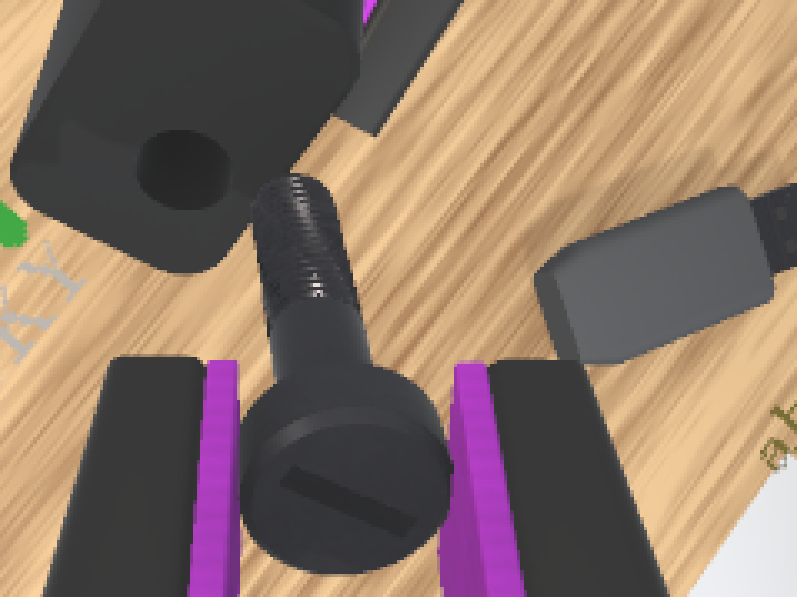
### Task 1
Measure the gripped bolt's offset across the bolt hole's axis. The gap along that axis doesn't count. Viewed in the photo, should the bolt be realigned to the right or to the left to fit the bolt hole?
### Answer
Left
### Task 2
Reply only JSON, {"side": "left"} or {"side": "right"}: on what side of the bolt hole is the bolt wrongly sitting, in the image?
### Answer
{"side": "right"}
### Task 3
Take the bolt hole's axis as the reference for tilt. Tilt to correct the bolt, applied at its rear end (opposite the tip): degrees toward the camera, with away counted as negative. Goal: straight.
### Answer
-11°
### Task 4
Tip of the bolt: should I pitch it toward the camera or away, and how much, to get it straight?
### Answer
Toward, 11°
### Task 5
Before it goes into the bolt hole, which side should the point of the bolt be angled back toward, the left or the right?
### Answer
It should be angled back toward the right.
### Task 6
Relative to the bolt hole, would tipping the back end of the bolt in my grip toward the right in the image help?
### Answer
No
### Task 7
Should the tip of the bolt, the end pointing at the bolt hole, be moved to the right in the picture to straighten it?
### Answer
Yes
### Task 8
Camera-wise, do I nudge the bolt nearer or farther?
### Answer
farther
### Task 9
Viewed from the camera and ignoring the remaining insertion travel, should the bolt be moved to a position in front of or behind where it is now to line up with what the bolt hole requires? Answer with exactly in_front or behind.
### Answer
behind
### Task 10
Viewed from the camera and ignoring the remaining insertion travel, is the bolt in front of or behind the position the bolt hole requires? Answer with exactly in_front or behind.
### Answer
in_front
